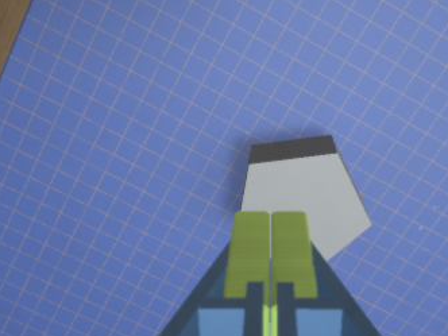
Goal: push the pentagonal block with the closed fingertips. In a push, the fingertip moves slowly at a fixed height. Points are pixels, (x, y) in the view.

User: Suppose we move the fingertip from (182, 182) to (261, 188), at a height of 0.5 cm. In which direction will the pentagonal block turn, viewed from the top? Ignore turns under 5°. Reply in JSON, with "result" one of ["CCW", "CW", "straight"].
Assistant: {"result": "straight"}
